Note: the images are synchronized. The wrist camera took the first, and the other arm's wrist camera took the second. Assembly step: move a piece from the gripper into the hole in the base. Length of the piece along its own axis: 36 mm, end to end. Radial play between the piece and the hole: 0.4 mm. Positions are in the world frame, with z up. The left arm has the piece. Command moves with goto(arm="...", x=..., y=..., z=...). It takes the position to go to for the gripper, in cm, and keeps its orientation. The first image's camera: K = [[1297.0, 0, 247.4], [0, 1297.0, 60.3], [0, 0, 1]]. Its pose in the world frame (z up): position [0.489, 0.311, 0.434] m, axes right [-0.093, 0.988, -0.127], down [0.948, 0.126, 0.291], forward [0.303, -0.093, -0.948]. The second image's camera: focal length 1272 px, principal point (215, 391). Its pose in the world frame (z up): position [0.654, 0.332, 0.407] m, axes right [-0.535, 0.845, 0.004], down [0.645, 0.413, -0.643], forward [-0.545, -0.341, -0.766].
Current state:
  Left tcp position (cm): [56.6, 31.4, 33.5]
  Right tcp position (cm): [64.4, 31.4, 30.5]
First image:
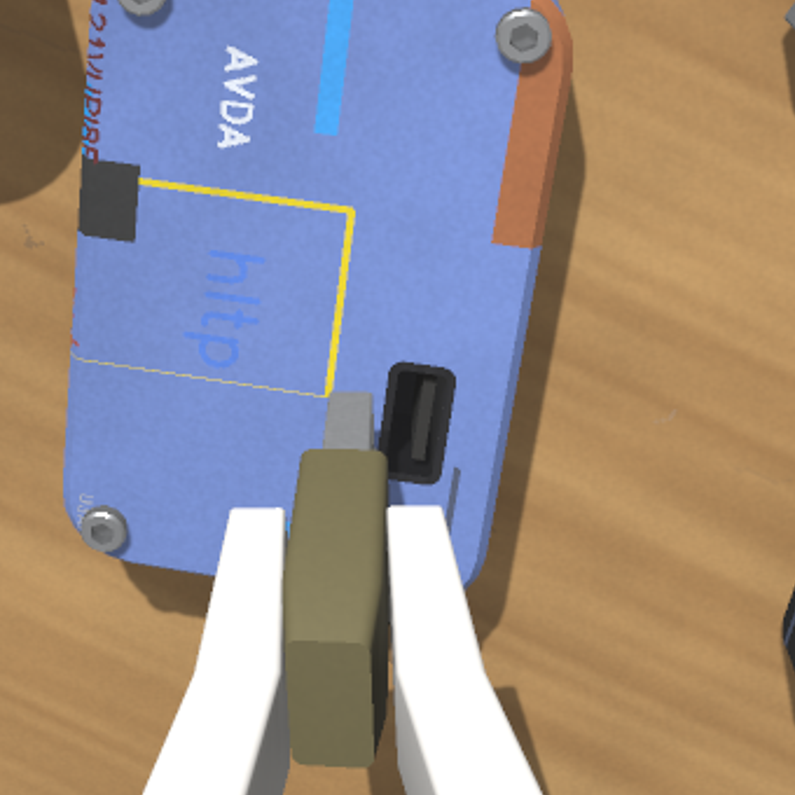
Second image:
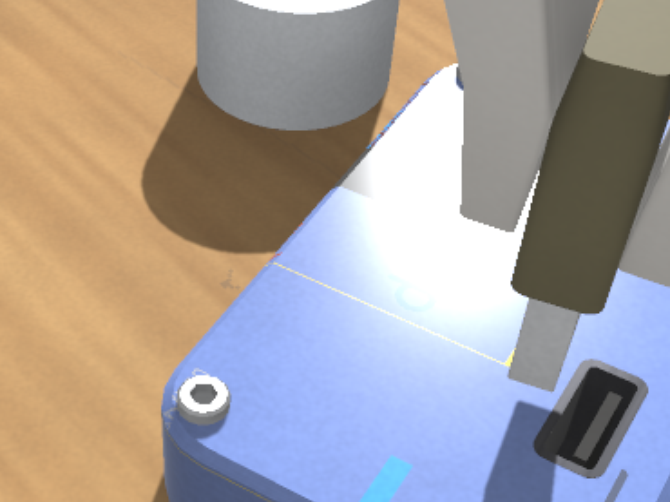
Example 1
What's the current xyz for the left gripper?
[56.6, 31.4, 33.5]
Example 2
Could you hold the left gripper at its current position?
goto(arm="left", x=56.6, y=31.4, z=33.5)
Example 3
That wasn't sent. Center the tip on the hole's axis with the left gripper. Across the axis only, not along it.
goto(arm="left", x=56.7, y=32.1, z=33.5)
